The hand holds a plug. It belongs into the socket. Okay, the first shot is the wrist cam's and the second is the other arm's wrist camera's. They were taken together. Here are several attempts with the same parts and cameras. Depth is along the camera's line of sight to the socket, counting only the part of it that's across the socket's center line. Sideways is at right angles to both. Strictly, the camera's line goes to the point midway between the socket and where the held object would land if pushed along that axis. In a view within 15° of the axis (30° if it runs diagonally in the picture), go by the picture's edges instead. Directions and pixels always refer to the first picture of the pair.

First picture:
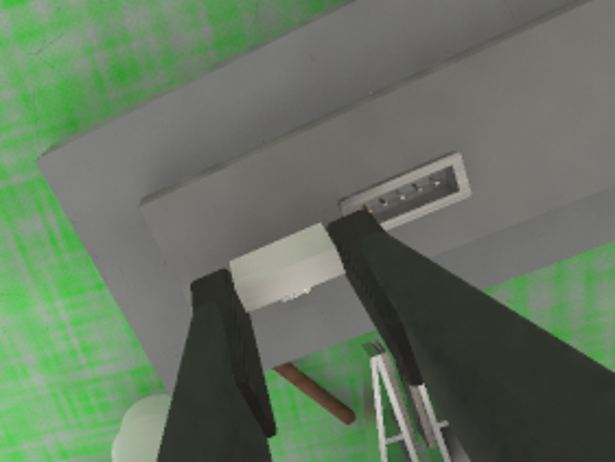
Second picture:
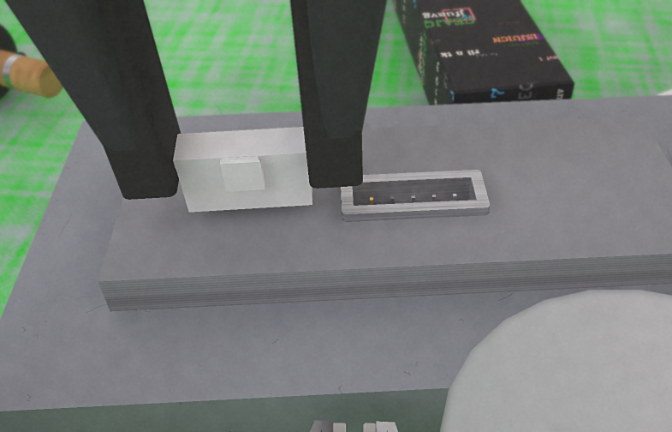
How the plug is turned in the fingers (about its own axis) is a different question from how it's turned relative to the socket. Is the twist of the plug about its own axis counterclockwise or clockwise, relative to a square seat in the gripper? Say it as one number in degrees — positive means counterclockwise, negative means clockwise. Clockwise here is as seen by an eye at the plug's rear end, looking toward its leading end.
0
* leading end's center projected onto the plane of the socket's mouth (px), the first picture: (278, 251)
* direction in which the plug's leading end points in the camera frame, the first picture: [0.00, -0.47, 0.88]

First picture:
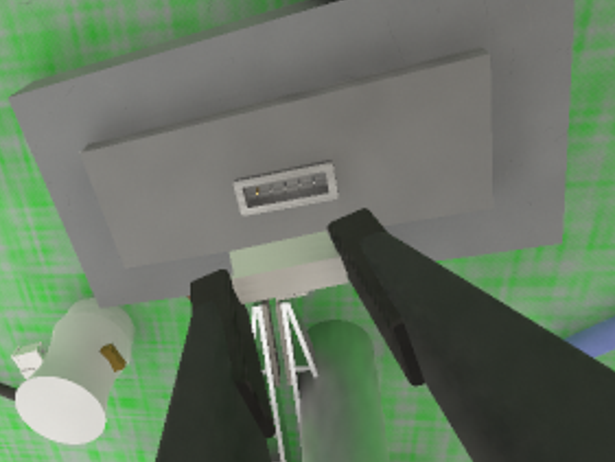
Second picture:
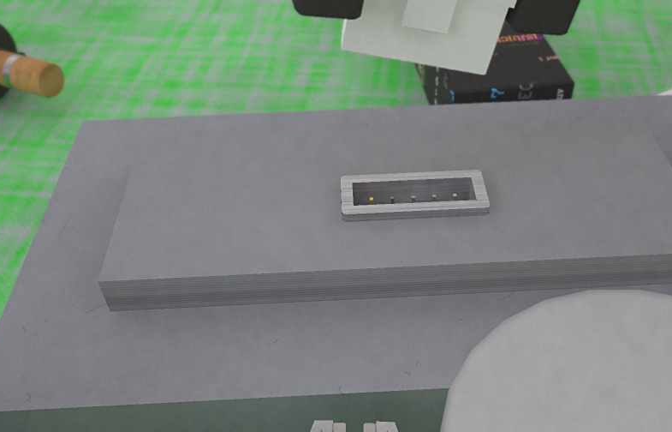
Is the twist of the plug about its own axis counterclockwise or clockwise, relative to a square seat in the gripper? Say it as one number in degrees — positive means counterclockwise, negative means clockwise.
-13
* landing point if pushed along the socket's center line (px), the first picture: (281, 197)
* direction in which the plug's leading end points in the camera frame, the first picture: [0.00, -0.47, 0.88]

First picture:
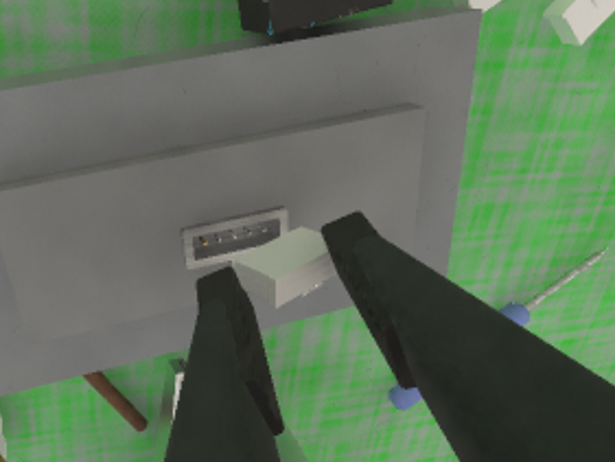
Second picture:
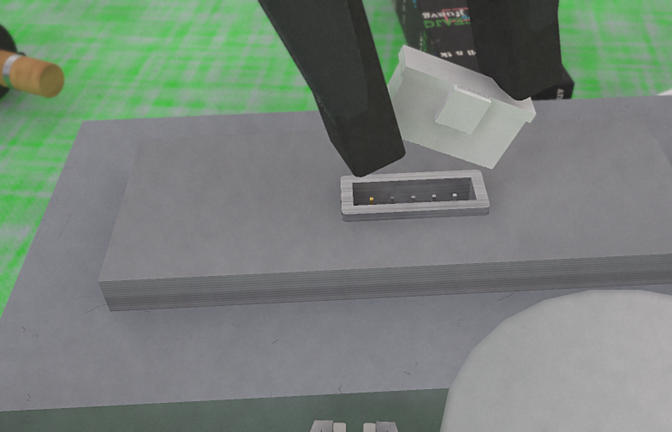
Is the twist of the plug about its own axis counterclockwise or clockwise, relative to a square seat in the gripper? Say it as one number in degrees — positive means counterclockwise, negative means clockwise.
-26
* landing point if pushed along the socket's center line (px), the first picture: (249, 235)
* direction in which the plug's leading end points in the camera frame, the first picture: [-0.61, -0.32, 0.72]

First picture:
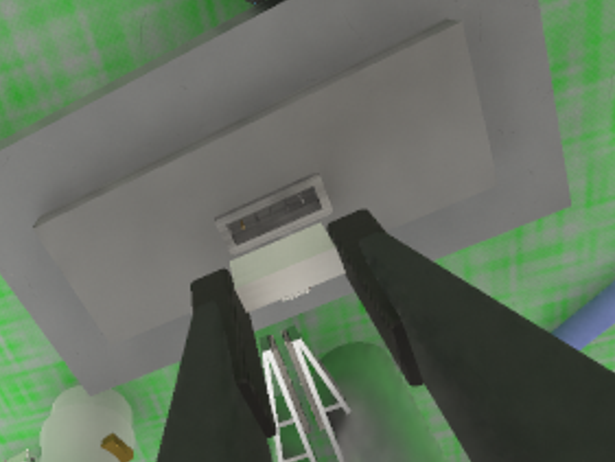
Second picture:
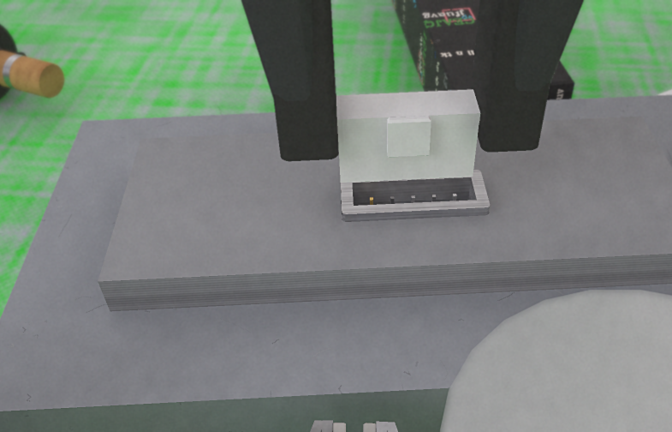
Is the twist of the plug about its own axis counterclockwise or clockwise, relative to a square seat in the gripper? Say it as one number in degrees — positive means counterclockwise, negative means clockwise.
0
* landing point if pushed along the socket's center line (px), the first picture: (272, 235)
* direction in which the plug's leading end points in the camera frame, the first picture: [0.00, -0.47, 0.88]

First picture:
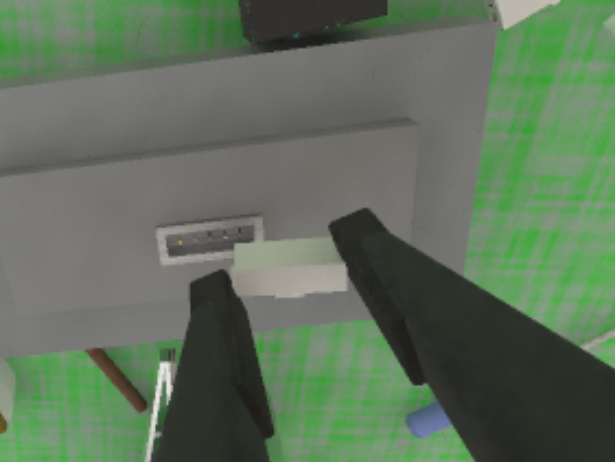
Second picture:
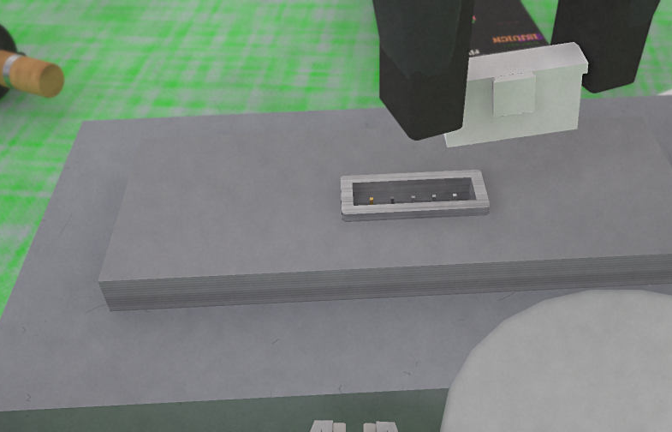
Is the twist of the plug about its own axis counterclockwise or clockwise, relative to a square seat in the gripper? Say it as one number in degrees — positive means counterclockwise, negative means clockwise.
-19
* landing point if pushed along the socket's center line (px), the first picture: (275, 229)
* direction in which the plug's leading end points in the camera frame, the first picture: [0.12, -0.49, 0.87]

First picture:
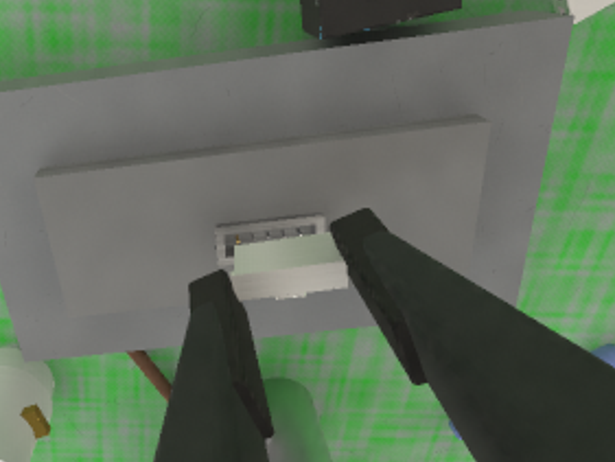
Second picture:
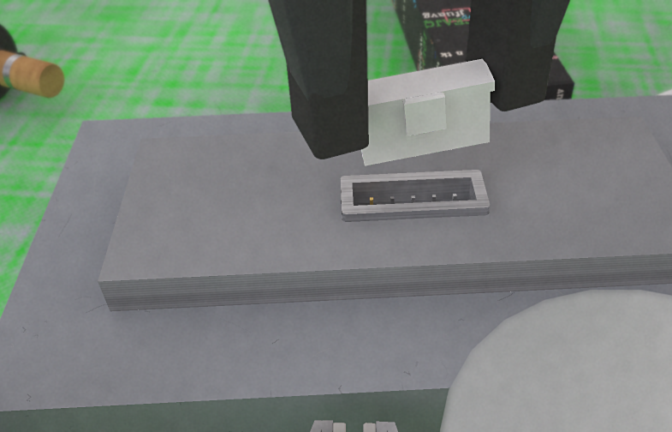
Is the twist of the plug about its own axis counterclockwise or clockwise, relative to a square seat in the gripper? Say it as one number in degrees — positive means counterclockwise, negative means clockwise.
-14
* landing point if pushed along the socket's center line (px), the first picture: (277, 232)
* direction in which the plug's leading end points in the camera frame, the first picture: [0.10, -0.53, 0.84]
